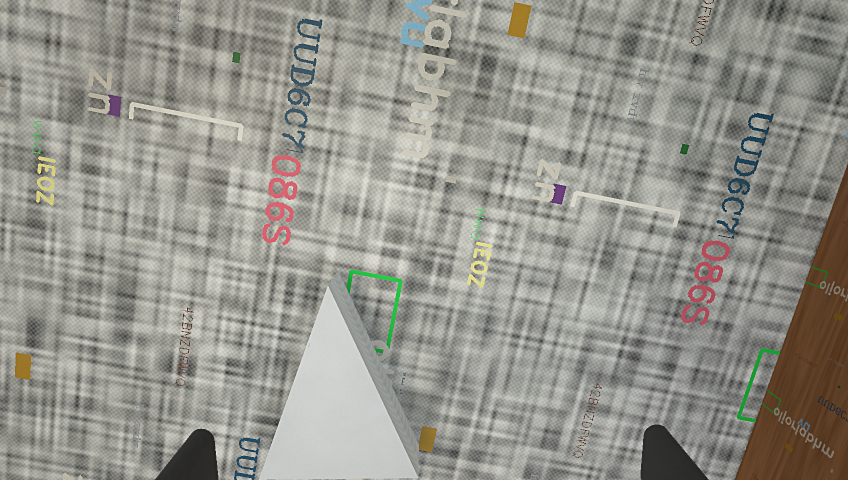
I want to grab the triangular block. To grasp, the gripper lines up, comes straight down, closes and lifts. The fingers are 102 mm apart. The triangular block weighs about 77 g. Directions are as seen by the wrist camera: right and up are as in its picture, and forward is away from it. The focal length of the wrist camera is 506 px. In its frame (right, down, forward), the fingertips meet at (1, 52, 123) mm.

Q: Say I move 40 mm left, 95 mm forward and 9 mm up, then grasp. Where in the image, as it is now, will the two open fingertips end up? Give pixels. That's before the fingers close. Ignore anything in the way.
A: (216, 339) and (452, 337)

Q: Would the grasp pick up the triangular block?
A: No
